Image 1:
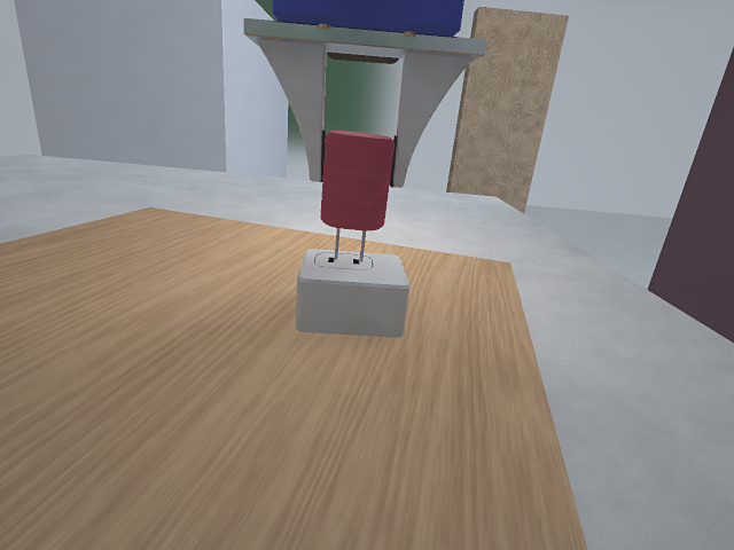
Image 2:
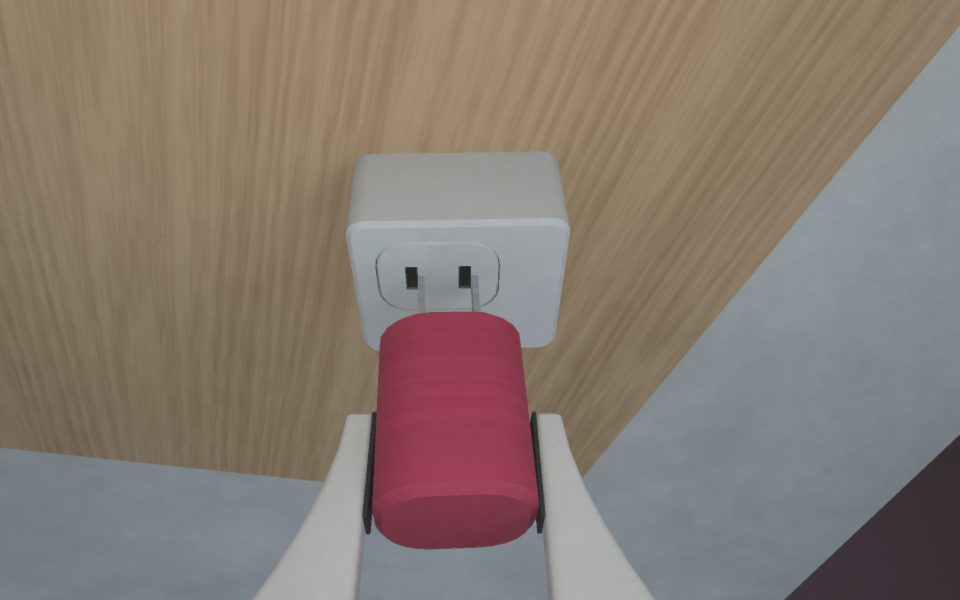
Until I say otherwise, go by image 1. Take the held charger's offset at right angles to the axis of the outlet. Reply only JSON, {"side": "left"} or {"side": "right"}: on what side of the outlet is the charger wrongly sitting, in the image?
{"side": "right"}
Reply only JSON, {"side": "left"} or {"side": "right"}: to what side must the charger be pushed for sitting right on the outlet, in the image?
{"side": "left"}
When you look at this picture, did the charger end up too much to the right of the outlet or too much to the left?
right
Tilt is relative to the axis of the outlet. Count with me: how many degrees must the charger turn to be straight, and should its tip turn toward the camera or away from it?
2 degrees, toward the camera.
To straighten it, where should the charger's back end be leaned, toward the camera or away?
It should be leaned away from the camera.
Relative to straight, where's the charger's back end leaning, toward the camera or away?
It's leaning toward the camera.
